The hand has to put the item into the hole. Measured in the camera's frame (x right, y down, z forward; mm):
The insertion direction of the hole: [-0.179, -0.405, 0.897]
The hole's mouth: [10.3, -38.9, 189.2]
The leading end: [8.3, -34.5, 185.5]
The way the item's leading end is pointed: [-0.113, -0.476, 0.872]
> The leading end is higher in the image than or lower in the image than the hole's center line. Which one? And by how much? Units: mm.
Lower, 2 mm

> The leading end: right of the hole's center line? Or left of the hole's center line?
Left

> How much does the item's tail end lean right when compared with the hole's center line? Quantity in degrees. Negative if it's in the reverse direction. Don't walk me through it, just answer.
-3.8

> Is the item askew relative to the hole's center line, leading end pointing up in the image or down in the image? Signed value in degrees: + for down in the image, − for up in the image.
-4.3
